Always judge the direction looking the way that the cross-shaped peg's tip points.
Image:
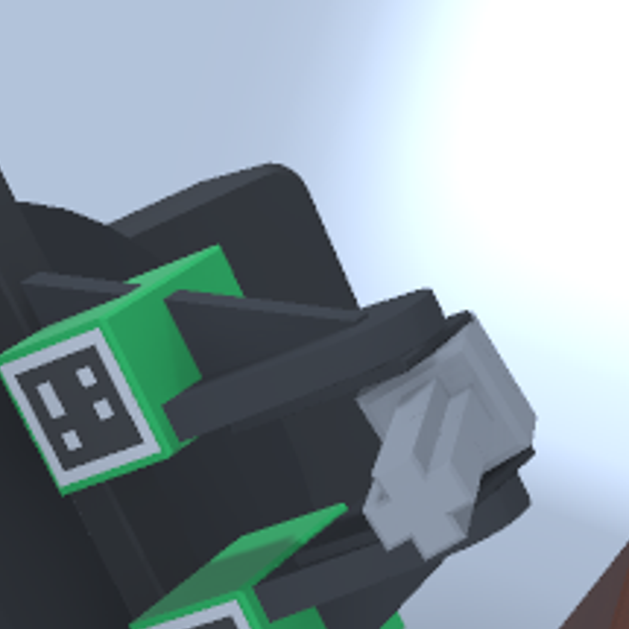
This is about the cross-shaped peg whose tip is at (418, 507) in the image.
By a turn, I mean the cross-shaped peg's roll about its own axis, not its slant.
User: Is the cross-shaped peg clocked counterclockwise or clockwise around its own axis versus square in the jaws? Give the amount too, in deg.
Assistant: clockwise, 6 deg
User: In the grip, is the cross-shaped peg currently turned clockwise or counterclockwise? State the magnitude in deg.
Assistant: clockwise, 6 deg
